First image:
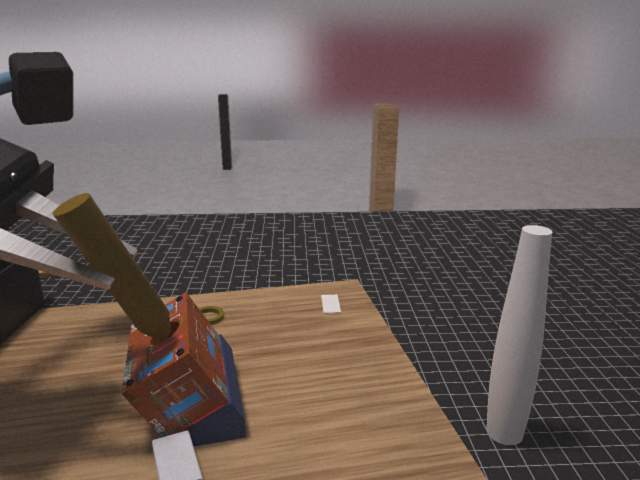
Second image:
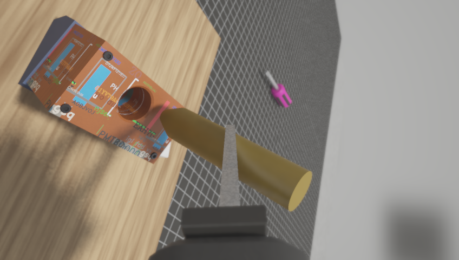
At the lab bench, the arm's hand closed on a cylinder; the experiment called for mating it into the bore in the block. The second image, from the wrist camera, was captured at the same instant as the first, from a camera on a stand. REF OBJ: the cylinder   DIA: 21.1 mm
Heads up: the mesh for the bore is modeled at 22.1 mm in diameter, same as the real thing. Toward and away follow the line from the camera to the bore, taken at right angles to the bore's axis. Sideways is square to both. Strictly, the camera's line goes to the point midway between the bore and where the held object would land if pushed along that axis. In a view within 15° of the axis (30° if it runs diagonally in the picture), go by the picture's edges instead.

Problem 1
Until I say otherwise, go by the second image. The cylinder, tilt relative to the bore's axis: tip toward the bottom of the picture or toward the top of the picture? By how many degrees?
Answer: Down, 5°
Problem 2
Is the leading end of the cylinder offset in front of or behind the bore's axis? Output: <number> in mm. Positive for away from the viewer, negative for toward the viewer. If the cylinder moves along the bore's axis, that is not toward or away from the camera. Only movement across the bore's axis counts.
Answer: 18.0
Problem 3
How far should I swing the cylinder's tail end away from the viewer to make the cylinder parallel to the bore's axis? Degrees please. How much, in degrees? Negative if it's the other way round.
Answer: -5
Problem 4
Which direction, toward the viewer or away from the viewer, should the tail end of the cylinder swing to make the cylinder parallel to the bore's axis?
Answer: Toward
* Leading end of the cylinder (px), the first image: (163, 334)
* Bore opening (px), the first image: (163, 331)
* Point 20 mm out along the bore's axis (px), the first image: (145, 310)
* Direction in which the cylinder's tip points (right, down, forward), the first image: [0.35, 0.79, 0.50]
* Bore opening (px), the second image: (136, 104)
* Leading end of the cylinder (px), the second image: (165, 116)
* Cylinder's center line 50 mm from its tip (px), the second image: (223, 148)
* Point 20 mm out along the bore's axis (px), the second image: (152, 117)
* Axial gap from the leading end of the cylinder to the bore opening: 7.0 mm
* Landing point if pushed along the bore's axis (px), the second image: (160, 112)
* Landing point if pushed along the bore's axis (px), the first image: (170, 342)
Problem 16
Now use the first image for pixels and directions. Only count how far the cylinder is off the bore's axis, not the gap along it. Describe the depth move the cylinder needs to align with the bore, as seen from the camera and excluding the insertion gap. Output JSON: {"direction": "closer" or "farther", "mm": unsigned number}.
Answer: {"direction": "farther", "mm": 18.7}
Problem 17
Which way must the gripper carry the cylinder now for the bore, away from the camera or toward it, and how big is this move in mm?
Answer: Away from the camera, 18.7 mm.
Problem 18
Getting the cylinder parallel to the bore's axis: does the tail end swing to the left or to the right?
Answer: Left
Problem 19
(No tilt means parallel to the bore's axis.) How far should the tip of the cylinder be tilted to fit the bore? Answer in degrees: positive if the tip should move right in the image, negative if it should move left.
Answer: +3°
